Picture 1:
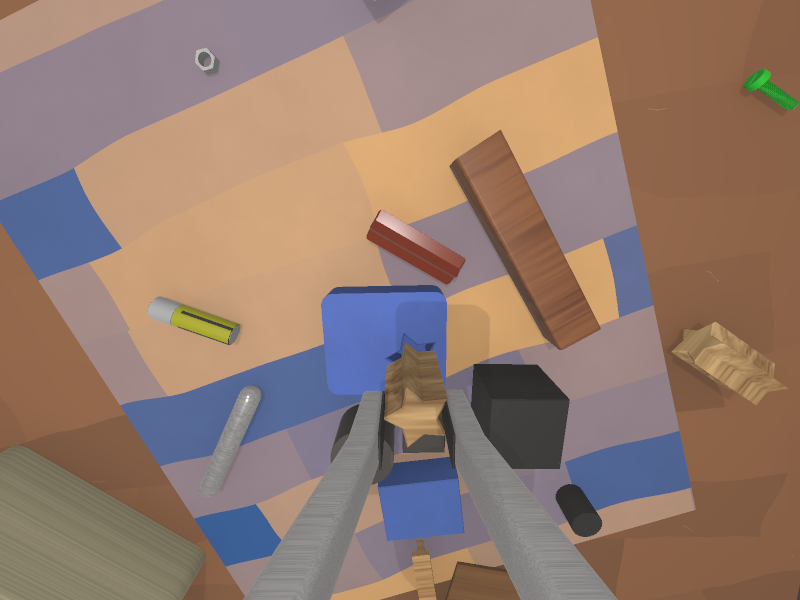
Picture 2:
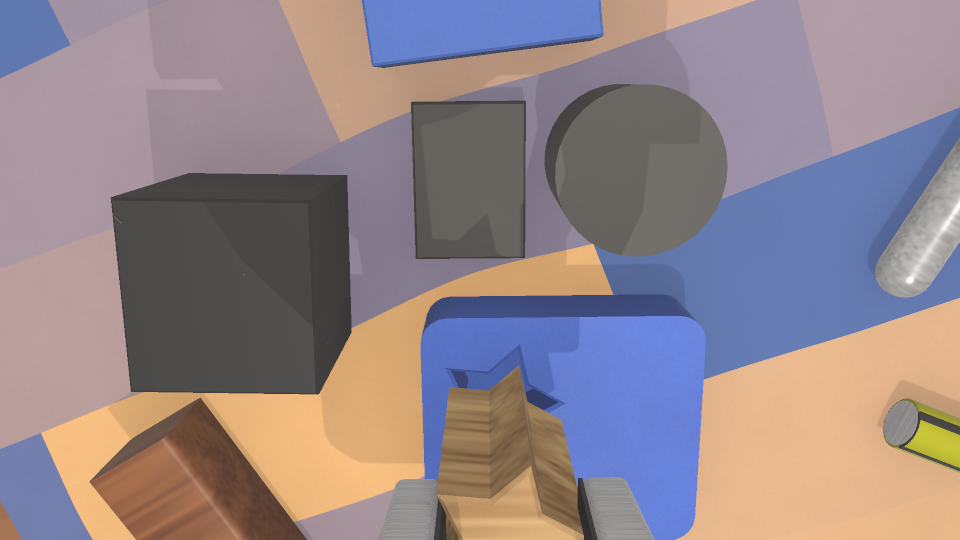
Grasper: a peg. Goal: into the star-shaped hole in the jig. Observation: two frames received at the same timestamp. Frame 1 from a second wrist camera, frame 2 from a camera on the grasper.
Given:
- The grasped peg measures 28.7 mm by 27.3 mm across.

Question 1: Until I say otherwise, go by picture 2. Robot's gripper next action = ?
It's lined up and straight, so push it straight in.
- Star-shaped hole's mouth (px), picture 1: [412, 358]
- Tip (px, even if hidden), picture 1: [413, 364]
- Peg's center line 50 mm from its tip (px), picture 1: [417, 416]
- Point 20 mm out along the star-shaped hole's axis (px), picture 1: [414, 373]
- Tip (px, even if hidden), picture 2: [499, 419]
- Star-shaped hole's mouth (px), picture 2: [499, 404]
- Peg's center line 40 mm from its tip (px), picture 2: [503, 505]
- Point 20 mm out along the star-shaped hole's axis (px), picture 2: [501, 439]
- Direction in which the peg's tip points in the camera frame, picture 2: [0.01, -0.23, 0.97]
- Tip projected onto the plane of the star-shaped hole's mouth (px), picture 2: [499, 404]
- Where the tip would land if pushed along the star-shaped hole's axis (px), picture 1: [412, 358]
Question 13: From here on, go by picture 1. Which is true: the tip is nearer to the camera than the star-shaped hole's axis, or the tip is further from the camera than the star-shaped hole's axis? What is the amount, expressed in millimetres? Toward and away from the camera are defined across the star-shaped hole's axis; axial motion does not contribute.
0 mm
